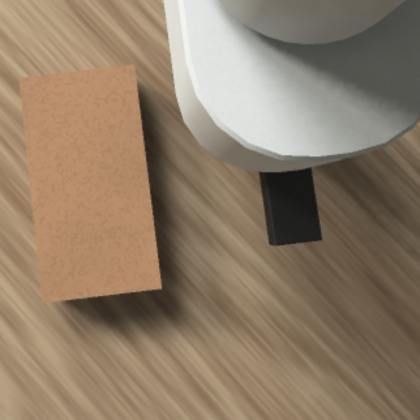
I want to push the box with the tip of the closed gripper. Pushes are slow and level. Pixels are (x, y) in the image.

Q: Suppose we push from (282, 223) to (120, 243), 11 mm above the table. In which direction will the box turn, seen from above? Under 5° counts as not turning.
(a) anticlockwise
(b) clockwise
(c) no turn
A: b
